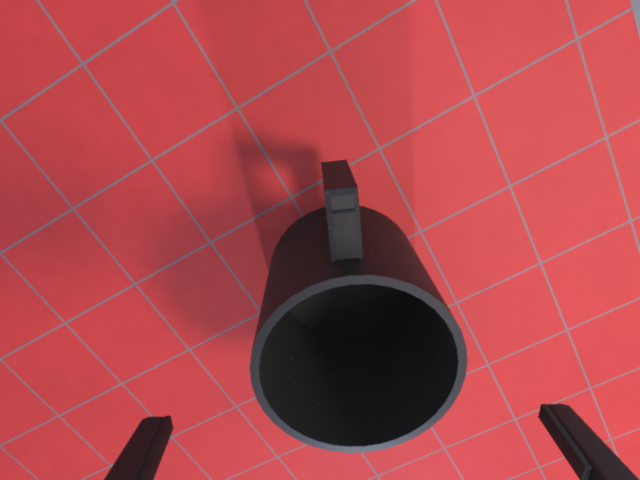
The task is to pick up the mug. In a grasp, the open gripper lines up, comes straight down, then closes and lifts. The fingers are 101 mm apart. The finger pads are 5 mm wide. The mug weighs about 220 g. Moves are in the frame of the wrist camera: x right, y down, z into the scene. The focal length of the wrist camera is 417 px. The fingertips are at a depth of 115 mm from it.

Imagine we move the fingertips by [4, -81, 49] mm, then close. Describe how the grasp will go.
The fingers miss it, and close on air.
